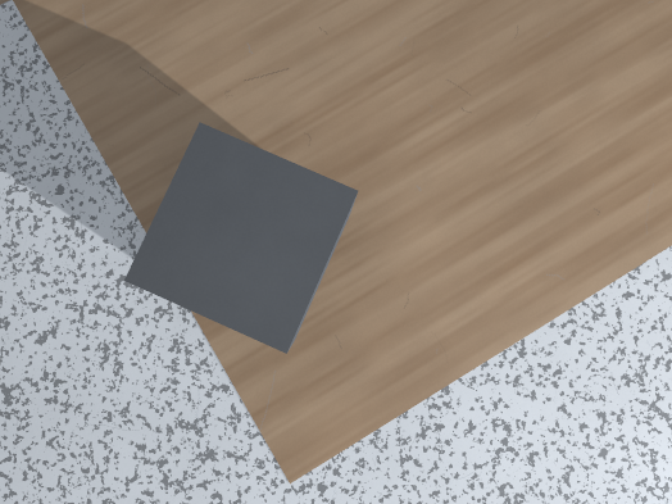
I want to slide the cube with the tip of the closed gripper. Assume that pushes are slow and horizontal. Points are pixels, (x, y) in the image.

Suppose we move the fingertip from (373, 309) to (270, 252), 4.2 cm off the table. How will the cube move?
It slides along with almost no turn.
